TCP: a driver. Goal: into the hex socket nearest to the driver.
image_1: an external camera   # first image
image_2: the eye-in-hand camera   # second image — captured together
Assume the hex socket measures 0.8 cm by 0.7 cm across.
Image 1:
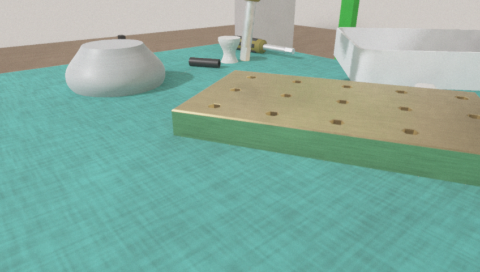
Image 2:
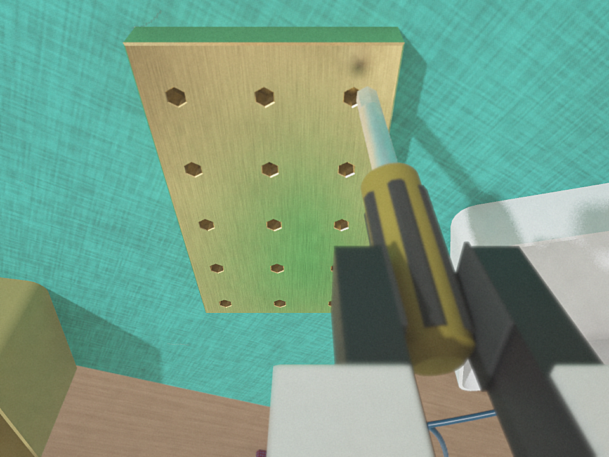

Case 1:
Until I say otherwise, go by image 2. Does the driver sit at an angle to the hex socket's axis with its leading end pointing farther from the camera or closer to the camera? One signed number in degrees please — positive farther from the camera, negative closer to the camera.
-6

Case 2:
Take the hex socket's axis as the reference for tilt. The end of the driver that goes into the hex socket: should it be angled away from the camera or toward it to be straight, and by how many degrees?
Away from the camera, 6°

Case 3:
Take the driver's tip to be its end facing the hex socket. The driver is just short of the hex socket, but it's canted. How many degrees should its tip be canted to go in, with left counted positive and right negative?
-2°

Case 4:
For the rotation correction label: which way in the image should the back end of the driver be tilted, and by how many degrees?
Left, 2°

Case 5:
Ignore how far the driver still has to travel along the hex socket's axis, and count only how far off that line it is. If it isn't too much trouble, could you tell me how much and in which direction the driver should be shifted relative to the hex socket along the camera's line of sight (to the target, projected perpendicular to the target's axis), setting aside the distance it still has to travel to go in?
5.9 mm away from the camera

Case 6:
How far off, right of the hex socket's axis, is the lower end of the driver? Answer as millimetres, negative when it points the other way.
4.8

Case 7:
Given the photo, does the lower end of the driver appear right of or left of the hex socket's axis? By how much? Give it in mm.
4.8 mm right
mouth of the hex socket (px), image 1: (251, 77)
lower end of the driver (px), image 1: (244, 60)
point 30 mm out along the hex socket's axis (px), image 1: (252, 35)
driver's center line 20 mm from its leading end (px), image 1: (247, 32)
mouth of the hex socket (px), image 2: (352, 97)
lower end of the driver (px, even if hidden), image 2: (366, 95)
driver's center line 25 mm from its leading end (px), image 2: (378, 140)
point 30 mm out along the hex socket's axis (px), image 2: (360, 141)
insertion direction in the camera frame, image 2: [0.00, -0.71, 0.70]
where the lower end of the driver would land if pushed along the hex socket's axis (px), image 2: (362, 80)
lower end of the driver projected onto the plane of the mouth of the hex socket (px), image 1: (244, 75)

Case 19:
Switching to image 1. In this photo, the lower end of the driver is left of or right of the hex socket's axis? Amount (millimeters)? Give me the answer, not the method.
5.6 mm left

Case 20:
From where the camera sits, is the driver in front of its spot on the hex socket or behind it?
behind
